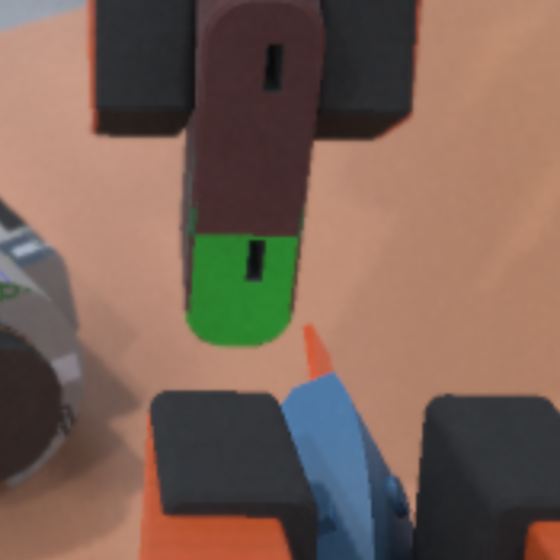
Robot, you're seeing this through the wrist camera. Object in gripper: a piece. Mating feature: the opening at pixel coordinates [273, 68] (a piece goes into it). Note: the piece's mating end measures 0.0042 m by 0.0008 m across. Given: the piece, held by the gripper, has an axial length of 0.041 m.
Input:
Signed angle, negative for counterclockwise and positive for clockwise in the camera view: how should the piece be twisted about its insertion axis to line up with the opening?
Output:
29°

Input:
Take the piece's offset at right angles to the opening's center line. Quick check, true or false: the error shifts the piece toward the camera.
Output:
False

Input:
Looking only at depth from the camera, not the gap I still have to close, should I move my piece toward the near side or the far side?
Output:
Toward the near side.

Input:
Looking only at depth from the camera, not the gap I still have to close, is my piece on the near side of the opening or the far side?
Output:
It's on the far side.
